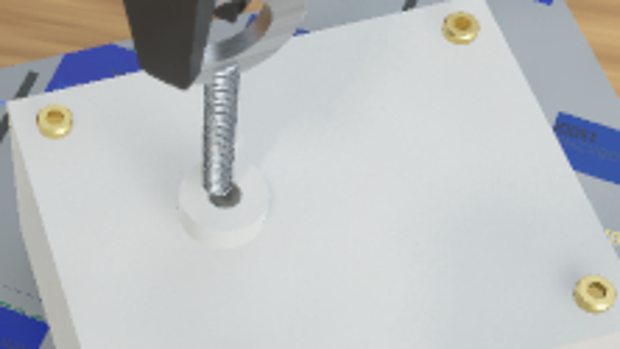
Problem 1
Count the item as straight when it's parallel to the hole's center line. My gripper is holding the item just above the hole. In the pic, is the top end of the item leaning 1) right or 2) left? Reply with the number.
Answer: 2

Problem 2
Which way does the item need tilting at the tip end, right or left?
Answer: Left

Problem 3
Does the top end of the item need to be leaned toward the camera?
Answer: No

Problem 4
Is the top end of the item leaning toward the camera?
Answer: Yes

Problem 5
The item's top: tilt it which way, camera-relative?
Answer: Away from the camera.

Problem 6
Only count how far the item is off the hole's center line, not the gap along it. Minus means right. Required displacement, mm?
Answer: -1 mm

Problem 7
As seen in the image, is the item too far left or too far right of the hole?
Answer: Too far left

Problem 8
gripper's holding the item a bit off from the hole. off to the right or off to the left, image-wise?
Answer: to the left
